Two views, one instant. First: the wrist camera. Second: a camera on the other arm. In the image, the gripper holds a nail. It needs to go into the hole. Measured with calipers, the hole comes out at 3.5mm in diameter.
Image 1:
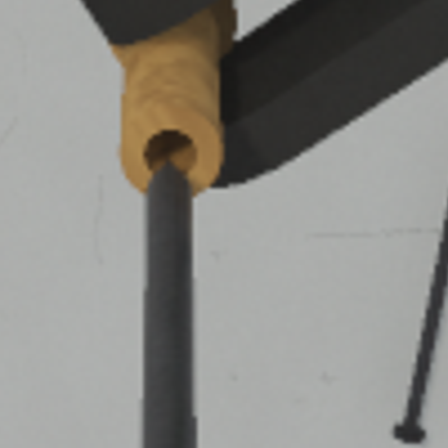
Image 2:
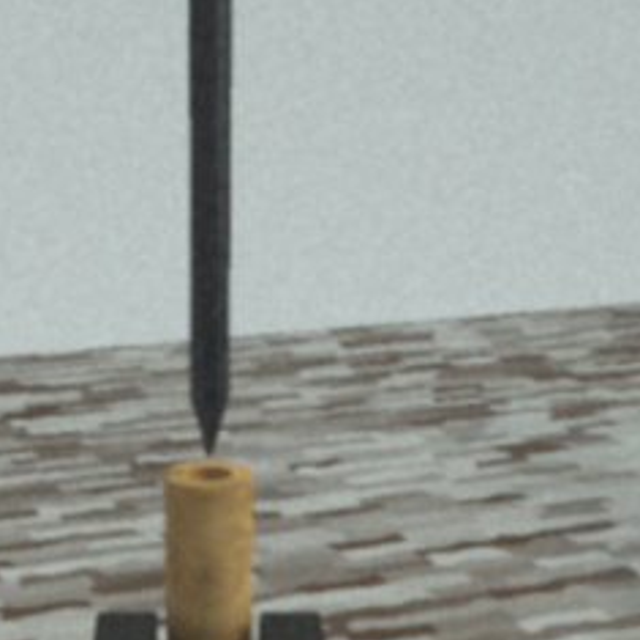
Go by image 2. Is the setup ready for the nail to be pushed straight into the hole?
Yes. It's lined up and straight, so guide it straight in.
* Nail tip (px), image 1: [169, 163]
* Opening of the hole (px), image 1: [170, 154]
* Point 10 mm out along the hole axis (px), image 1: [170, 219]
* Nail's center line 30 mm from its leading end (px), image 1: [168, 382]
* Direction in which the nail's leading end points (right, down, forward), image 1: [-0.02, -0.58, 0.81]
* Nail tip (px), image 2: [209, 455]
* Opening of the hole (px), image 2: [208, 473]
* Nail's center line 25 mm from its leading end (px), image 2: [210, 90]
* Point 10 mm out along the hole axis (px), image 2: [209, 337]
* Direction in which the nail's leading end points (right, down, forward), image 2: [0.00, 0.90, 0.43]
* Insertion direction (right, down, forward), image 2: [0.00, 0.90, 0.43]
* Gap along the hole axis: 1 mm
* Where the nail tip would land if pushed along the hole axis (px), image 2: [209, 473]
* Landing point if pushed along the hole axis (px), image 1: [169, 154]
